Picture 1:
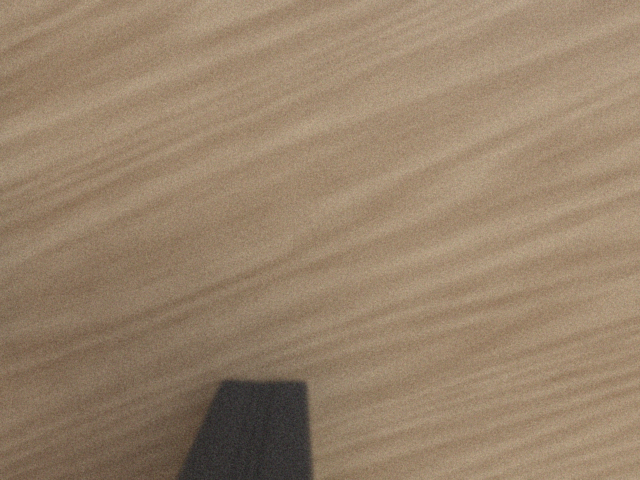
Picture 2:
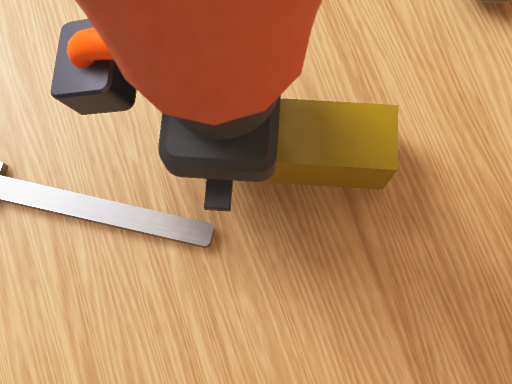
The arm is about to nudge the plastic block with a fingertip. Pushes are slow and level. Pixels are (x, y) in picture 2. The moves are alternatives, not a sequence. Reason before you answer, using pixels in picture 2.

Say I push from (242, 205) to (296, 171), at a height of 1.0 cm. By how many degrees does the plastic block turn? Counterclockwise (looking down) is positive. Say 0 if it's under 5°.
Center of mass: (331, 145)
Looking along the push, its line passes 0.1 cm left of the center of mass.
The fingertip meets that side 53° from head-on, so it slides along it, and the force ends up left of the center of mass.
That turns it clockwise.
Answer: -22

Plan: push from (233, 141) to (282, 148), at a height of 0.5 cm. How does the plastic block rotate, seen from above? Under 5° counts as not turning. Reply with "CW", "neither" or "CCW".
Center of mass: (331, 145)
The line of the push goes through the center of mass.
That leaves almost no lever to turn it.
Answer: neither

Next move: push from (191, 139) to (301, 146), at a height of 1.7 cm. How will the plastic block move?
Center of mass: (331, 145)
The line of the push goes through the center of mass.
That leaves almost no lever to turn it.
Answer: It slides along with almost no turn.

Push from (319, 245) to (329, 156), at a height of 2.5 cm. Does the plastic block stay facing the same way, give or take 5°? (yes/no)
Center of mass: (331, 145)
The line of the push goes through the center of mass.
That leaves almost no lever to turn it.
Answer: yes

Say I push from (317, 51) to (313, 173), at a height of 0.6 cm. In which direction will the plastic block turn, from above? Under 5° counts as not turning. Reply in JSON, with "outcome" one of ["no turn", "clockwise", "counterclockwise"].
Center of mass: (331, 145)
Looking along the push, its line passes 0.8 cm right of the center of mass.
Pushing on the right turns it counterclockwise.
Answer: {"outcome": "counterclockwise"}
